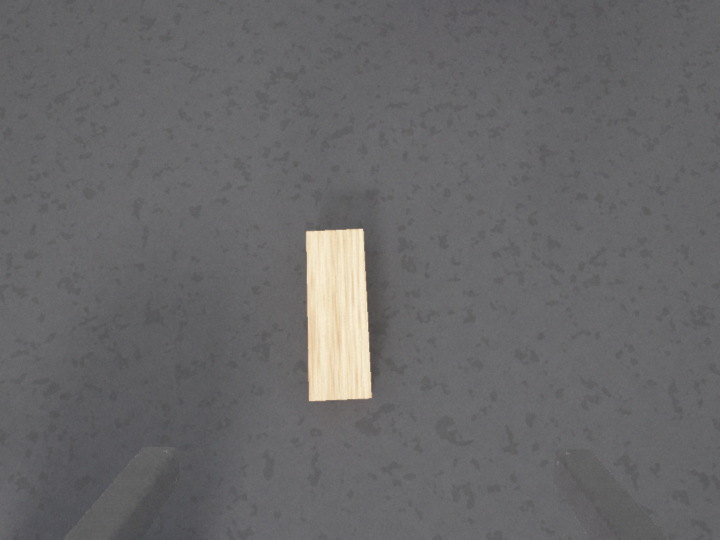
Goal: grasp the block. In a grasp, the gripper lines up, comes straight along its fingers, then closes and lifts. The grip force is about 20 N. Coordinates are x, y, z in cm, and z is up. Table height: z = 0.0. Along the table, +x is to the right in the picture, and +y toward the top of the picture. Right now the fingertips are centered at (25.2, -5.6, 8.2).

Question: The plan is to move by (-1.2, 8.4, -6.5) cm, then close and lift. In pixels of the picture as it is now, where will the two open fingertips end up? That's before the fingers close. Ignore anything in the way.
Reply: (226, 253) and (453, 253)

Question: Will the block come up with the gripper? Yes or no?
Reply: Yes

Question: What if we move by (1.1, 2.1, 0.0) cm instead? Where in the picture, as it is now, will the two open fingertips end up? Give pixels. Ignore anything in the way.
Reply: (224, 389) and (584, 390)

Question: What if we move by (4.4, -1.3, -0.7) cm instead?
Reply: (333, 507) and (700, 510)

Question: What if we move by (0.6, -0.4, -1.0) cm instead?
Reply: (211, 473) and (561, 475)

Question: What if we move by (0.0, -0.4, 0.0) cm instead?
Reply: (178, 480) and (555, 483)

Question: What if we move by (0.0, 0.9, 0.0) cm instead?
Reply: (182, 433) and (550, 434)

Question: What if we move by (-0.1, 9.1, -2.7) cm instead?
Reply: (226, 207) and (497, 206)
